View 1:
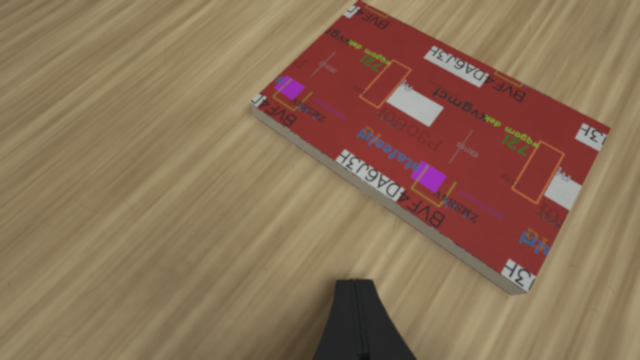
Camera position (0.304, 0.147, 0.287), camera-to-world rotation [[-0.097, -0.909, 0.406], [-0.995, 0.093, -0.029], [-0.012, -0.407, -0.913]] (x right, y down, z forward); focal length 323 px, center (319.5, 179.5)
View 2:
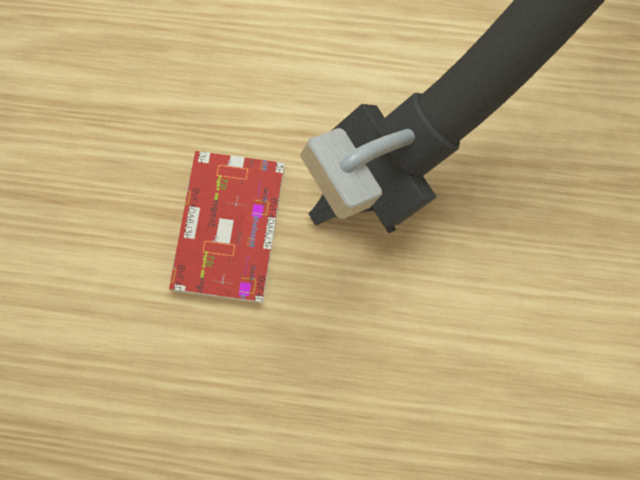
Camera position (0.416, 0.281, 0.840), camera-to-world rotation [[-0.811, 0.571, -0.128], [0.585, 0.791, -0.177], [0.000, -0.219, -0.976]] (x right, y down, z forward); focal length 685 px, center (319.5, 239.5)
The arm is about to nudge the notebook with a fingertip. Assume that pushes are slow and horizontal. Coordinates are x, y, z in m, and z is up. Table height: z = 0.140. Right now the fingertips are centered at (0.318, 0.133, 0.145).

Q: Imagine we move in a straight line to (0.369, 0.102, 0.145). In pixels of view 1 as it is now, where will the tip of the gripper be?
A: (402, 167)

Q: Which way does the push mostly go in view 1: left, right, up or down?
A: up

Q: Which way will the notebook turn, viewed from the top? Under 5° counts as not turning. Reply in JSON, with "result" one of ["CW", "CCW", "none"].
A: {"result": "none"}

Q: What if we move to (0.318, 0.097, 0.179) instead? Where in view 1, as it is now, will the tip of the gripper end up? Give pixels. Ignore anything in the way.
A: (470, 261)

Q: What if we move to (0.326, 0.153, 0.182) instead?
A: (298, 250)

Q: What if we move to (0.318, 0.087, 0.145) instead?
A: (461, 273)
